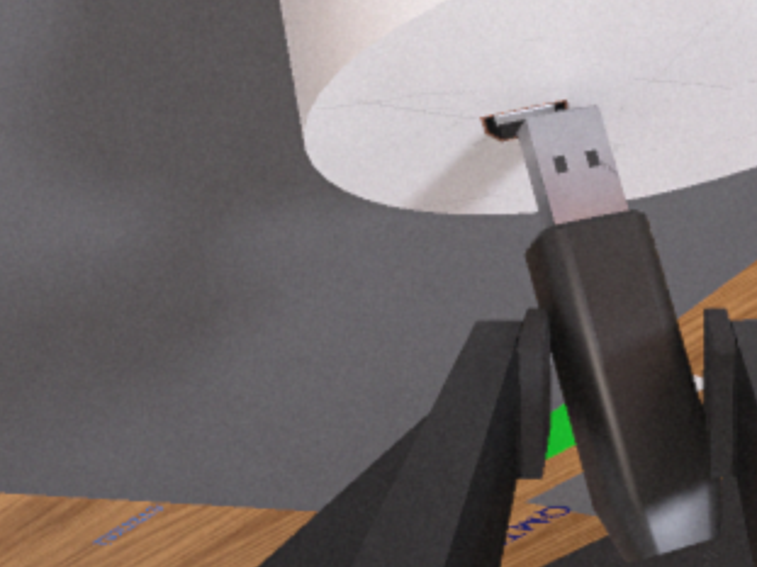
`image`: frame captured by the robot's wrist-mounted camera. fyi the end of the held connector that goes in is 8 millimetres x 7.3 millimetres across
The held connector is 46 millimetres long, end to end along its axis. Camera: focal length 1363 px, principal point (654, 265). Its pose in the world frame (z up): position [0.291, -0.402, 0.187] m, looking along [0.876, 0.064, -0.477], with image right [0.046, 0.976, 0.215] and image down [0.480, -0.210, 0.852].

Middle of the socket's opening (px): (526, 122)
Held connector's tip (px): (553, 122)
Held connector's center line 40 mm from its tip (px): (657, 493)
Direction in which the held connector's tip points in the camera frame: [-0.27, -0.95, 0.18]
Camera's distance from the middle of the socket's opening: 14.7 cm
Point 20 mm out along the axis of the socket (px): (564, 300)
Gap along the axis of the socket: 1 mm
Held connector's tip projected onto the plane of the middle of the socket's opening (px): (551, 109)
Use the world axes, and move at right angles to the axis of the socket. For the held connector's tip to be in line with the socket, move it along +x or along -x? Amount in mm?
+x, 2 mm
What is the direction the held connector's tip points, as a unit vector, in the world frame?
[-0.31, -0.06, -0.95]
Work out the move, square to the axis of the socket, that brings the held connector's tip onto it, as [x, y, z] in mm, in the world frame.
[2.2, -2.8, -0.6]
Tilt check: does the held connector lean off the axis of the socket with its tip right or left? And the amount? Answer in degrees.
Left, 3°
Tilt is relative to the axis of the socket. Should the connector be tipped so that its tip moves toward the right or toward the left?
Its tip should move toward the right.
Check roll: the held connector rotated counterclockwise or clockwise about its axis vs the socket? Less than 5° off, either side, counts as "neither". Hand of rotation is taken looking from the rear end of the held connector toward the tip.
Clockwise
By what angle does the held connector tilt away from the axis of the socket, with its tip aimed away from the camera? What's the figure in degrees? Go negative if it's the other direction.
-3
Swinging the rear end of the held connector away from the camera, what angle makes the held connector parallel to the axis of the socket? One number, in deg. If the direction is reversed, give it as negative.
-3
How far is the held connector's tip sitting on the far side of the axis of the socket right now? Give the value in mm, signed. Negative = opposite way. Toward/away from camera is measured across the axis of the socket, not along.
-2
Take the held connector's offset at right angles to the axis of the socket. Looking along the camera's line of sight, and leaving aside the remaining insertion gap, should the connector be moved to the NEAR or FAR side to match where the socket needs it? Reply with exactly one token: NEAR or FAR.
FAR
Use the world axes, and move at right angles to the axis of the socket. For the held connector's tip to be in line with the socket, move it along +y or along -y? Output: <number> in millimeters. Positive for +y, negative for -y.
-3
